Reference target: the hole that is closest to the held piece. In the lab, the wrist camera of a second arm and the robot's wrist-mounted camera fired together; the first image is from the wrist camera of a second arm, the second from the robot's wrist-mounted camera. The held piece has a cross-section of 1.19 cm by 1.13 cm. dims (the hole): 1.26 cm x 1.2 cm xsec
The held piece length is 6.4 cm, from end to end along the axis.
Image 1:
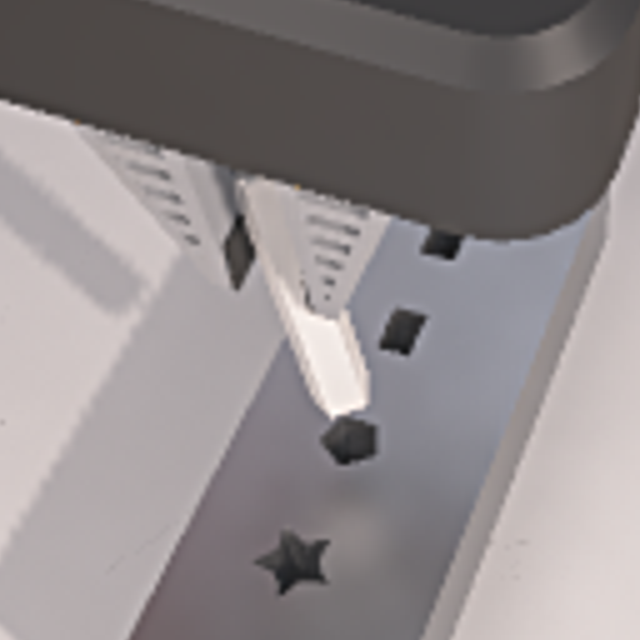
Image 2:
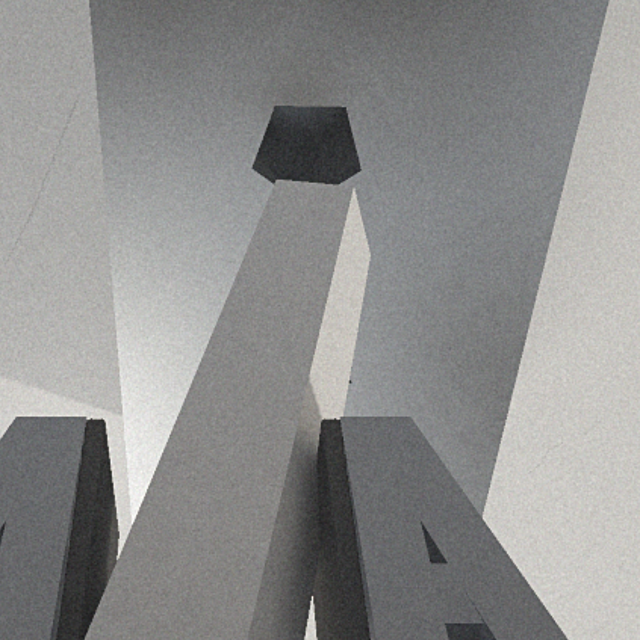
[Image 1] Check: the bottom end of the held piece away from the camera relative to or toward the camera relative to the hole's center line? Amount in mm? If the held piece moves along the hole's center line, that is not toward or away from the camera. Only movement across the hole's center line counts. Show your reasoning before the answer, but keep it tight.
Image 1: tip at (343, 395), hole at (351, 440)
Image 2: tip at (312, 228), hole at (307, 152)
Let g be the gap along the axis, d the offset away from image 1's camera, and s the offset to the right in image 1
s ≈ -0.4 mm
In image 1 it looks 9.1 mm out along the axis: 0.56 g + 0.83 d = 9.1
In image 2 it looks 7.3 mm out along the axis: 0.38 g - 0.86 d - 0.33 s = 7.3
Solving: g = 17.3 mm, d = -0.7 mm
=> 0.7 mm toward
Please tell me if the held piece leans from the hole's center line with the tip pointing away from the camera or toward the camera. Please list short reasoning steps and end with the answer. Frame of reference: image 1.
Tip at (343, 395)
50 mm back along its center line: (278, 218)
If it were straight, that would be at (320, 229)
The difference has a component of 19.3 px away from the camera
At about 4.3 px/mm, that's 19.3 / 4.3 = 4.5 mm
Its back end leans asin(4.5 / 50) = 5° that way, so its tip points toward the camera
=> Toward
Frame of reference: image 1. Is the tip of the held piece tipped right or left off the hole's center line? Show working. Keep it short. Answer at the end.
Tip at (343, 395)
50 mm back along its center line: (278, 218)
If it were straight, that would be at (320, 229)
The difference has a component of 40.1 px left
At about 5.77 px/mm, that's 40.1 / 5.77 = 6.9 mm
Its back end leans asin(6.9 / 50) = 8° that way, so its tip points right
=> Right
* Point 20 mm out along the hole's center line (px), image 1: (343, 384)
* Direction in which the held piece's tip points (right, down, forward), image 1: [0.15, 0.66, 0.74]
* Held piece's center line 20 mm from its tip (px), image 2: (279, 338)
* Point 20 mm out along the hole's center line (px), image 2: (313, 234)
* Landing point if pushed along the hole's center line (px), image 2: (306, 159)
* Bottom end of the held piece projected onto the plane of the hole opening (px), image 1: (349, 443)
